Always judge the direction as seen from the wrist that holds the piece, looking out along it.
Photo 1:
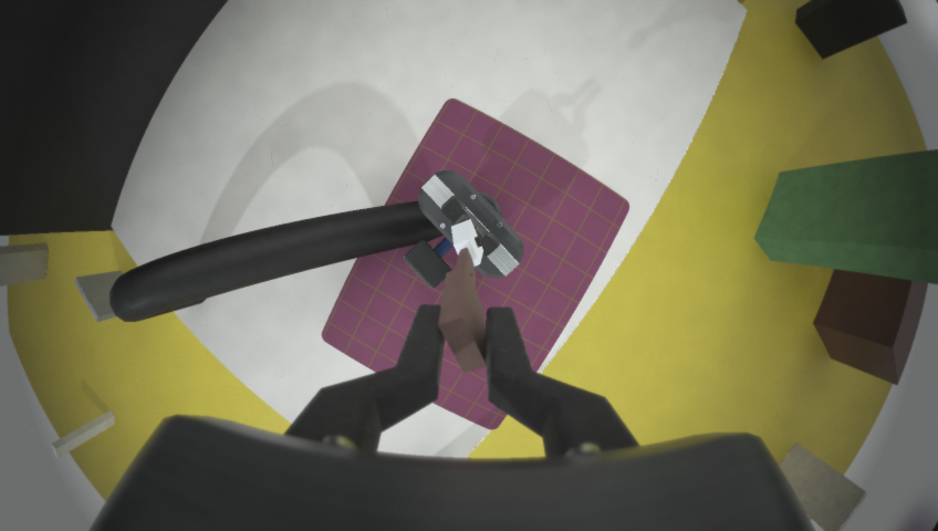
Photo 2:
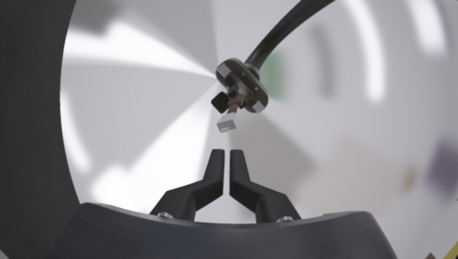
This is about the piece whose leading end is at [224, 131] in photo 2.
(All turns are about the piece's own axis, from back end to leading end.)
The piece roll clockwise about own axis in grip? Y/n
no
